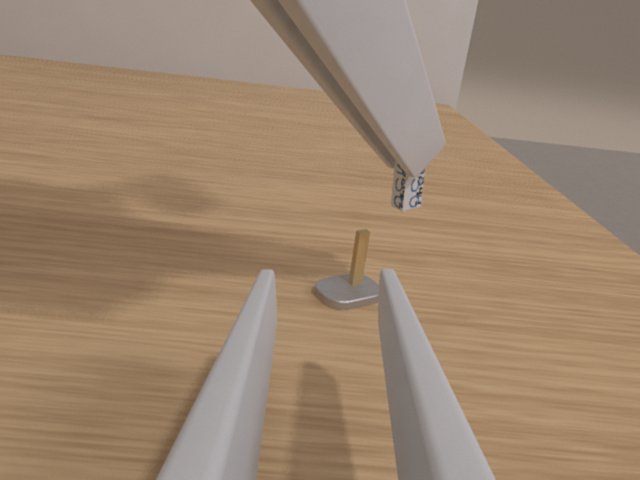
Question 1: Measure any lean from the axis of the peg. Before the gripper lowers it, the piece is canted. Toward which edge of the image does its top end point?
Left

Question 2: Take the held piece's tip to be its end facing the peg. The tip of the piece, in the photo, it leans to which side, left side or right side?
right

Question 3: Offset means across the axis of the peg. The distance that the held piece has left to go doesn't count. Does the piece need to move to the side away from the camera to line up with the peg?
Yes

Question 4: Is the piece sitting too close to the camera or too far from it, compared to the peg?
Too close

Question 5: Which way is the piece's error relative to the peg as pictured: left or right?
Right

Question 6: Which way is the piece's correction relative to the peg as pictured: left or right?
Left
